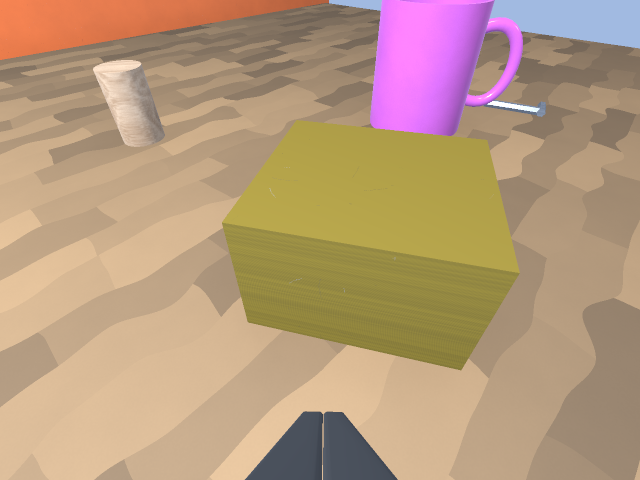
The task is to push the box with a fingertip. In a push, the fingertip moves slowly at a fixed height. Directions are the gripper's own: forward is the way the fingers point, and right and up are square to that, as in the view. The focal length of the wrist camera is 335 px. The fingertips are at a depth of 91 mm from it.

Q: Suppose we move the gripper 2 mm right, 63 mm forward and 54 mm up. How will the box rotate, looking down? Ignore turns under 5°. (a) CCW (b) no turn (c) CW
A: c
